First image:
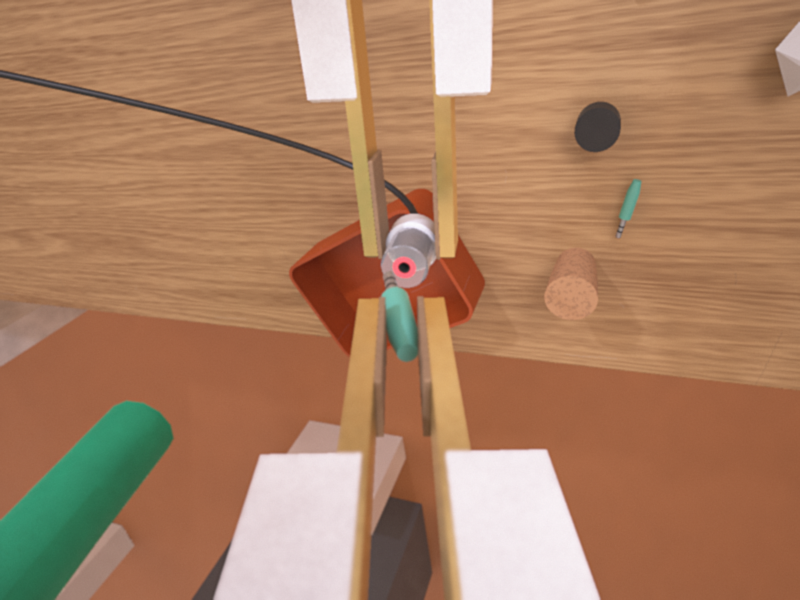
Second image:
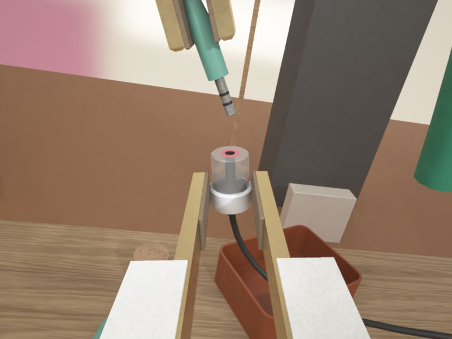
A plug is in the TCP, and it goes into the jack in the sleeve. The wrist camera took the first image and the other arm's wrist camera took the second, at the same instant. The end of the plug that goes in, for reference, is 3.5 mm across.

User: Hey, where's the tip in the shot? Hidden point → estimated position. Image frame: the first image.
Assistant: [388, 275]
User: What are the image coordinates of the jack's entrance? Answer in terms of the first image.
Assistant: [404, 267]
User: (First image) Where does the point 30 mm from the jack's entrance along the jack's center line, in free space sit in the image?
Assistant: [385, 317]
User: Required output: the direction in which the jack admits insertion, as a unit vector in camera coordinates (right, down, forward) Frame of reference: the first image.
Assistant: [0.17, -0.50, 0.85]
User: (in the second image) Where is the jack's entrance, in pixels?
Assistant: [229, 153]
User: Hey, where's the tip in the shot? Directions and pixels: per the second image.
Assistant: [231, 115]
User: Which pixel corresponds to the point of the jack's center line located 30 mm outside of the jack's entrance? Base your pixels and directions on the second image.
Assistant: [228, 76]
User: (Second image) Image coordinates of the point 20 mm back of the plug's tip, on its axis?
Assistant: [212, 58]
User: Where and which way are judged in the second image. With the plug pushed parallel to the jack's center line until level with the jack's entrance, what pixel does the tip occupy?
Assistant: [232, 160]
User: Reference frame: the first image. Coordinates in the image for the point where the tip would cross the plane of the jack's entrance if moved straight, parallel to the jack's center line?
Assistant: [400, 249]
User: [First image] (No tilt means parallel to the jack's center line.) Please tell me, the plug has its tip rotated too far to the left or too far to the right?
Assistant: Too far to the left.
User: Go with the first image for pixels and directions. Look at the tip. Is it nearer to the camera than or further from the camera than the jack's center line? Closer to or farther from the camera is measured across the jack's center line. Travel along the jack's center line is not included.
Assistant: nearer
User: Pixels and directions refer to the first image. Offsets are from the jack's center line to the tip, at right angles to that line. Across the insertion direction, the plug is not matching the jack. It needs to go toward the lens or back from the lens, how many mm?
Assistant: Back from the lens, 6 mm.
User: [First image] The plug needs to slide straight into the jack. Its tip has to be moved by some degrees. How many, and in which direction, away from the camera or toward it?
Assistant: 7.6 degrees, toward the camera.
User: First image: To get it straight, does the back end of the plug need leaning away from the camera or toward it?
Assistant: Away from the camera
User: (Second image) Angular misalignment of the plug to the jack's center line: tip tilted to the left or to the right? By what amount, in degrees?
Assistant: 17.6° right
